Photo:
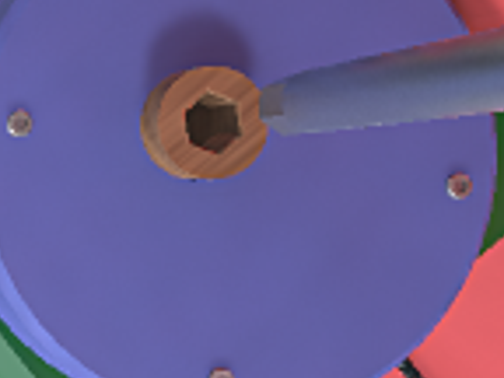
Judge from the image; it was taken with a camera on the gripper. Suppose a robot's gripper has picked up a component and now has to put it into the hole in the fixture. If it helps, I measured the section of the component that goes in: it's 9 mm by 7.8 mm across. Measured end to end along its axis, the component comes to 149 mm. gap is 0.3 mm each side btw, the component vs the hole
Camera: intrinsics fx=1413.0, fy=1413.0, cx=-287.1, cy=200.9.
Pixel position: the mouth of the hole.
(213, 122)
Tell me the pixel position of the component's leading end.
(284, 105)
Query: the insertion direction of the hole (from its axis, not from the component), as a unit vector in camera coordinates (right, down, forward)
[-0.06, -0.02, 1.00]
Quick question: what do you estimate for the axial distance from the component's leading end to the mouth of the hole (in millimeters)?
13.9
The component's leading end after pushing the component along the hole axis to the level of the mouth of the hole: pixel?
(243, 110)
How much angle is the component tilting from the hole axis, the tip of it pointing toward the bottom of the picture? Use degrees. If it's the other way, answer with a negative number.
1
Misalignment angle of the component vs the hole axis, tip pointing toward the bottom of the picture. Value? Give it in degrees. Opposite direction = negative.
1
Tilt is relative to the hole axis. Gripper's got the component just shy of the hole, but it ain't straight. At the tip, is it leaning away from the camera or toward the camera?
Away
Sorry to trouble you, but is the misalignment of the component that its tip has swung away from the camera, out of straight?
Yes
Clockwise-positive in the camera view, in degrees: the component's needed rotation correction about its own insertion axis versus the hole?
-13°
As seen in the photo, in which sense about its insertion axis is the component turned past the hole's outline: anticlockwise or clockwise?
clockwise
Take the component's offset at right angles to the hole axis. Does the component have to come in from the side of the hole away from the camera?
Yes
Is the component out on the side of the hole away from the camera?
Yes
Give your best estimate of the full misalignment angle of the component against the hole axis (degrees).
3
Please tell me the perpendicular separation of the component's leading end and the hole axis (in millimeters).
5.2
